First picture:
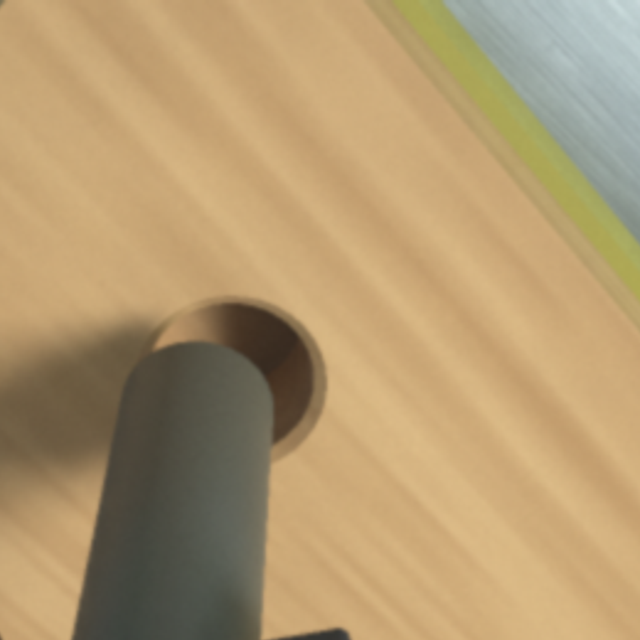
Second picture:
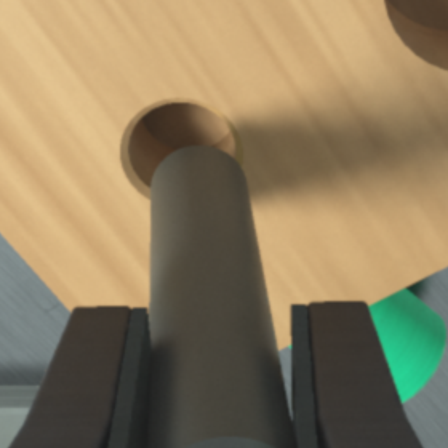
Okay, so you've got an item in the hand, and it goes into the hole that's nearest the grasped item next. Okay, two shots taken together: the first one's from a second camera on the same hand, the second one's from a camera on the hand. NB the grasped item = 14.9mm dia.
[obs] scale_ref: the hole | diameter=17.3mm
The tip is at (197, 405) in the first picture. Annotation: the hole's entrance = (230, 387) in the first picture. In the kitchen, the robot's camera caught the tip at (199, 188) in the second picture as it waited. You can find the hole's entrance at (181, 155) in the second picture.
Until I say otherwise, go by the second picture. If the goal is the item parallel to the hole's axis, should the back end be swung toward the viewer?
no
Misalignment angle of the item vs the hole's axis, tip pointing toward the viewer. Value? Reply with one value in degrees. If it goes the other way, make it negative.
-5
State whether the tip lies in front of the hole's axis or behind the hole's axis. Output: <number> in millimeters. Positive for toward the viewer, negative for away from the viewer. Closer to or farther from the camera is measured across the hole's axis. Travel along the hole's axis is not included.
-2
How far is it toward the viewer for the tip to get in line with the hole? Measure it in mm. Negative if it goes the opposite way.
+2
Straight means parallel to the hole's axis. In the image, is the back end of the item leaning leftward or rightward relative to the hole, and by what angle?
Rightward, 4°
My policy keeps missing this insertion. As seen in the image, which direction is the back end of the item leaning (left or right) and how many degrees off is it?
Right, 4 degrees
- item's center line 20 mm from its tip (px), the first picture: (182, 521)
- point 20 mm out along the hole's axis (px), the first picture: (234, 480)
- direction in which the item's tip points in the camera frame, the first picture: [0.08, -0.60, 0.80]
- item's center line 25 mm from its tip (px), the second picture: (205, 265)
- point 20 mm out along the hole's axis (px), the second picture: (173, 218)
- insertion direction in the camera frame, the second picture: [0.01, -0.53, 0.85]
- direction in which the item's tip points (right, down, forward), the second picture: [-0.07, -0.47, 0.88]
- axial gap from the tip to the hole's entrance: 7 mm
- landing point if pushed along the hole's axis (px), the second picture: (201, 166)
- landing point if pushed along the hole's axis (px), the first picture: (196, 374)
